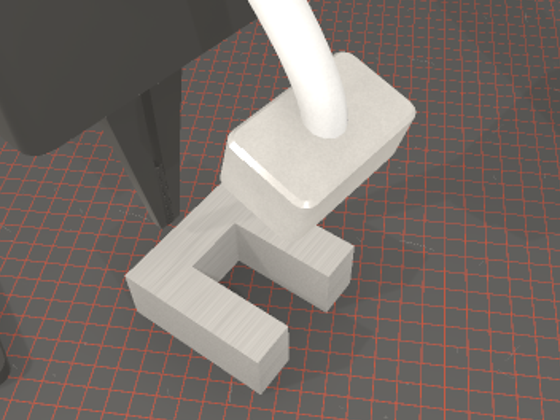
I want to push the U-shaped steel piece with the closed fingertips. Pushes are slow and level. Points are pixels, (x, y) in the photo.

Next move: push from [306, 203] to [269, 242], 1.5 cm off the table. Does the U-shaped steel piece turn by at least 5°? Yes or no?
No
